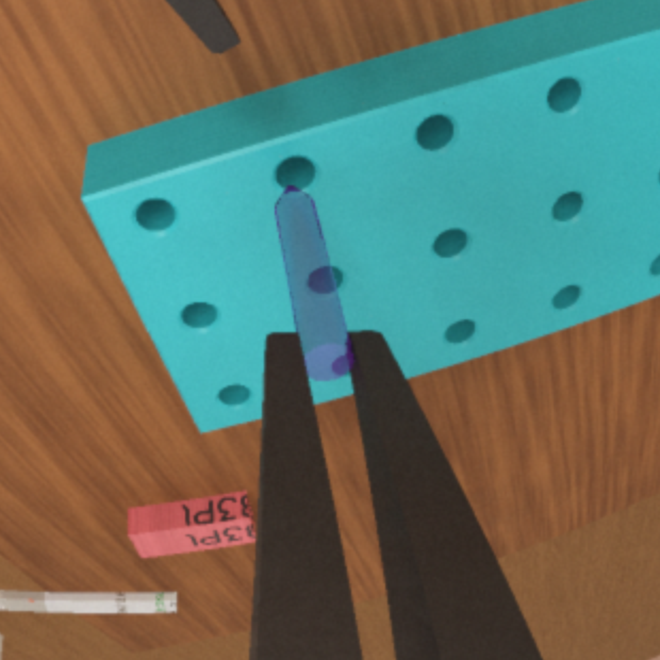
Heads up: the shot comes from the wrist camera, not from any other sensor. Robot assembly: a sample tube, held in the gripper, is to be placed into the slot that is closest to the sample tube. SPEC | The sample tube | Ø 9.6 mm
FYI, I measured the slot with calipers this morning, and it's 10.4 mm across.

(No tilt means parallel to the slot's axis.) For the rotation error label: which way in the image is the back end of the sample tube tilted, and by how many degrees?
Left, 2°
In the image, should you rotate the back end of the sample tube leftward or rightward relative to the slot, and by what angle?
Rightward, 2°
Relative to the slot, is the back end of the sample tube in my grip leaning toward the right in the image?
No
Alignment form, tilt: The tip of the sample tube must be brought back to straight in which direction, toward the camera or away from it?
The tip must be brought back 2° toward the camera.
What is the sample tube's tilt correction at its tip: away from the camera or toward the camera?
The tip needs 2° toward the camera.
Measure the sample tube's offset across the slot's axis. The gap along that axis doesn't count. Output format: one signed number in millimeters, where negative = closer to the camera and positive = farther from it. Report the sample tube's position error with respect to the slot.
-1.5
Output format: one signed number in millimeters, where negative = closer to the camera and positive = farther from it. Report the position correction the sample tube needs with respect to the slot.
1.5
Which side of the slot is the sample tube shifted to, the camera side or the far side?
The camera side, 1.5 mm.
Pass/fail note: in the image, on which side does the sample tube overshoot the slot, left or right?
Left
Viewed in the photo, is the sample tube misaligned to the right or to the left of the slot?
Left
